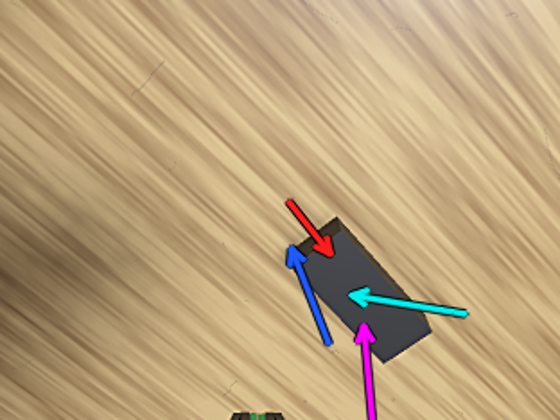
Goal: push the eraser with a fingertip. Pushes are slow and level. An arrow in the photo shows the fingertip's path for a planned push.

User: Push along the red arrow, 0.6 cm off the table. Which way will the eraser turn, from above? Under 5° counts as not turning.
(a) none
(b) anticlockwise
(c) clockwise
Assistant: a

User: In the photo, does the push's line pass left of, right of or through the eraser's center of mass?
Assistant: Through it

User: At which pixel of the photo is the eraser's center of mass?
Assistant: (360, 292)

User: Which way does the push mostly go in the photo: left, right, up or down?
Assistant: down

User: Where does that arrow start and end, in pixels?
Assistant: From (289, 202) to (330, 253)
